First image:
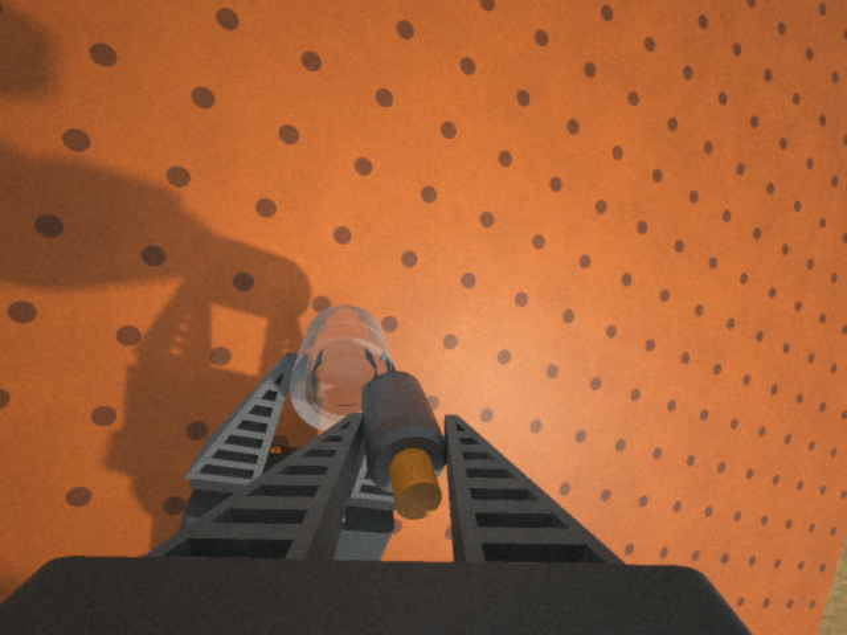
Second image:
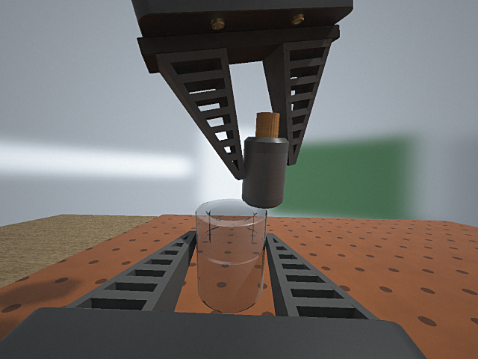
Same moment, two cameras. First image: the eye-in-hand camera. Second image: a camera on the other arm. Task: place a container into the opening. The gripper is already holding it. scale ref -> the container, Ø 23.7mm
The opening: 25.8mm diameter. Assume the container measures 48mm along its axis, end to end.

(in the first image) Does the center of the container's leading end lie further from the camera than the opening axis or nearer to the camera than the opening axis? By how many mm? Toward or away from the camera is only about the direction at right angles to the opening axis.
4.6 mm further
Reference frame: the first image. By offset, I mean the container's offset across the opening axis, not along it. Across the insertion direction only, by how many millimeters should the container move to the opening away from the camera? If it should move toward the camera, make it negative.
-4.6 mm
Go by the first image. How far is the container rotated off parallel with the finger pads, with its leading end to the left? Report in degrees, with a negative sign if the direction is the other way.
13
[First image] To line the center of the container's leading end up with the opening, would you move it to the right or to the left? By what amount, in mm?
16.9 mm left
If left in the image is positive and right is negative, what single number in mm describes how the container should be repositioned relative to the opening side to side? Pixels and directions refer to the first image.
+16.9 mm
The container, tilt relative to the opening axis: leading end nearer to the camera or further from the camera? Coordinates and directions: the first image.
nearer
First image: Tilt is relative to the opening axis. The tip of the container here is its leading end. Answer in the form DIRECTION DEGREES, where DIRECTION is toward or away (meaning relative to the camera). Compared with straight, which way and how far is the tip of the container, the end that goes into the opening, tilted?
toward 2
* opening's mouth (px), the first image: (345, 388)
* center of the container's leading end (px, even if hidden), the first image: (392, 396)
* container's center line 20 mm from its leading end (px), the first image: (400, 429)
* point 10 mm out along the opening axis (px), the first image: (345, 401)
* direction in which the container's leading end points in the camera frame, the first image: [-0.22, -0.31, 0.92]
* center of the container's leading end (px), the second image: (261, 201)
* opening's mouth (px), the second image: (231, 209)
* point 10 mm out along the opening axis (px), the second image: (231, 192)
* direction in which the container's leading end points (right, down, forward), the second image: [-0.04, 0.97, 0.25]
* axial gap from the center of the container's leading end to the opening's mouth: 4.2 mm
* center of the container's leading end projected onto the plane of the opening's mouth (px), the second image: (261, 208)
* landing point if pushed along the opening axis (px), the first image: (390, 390)
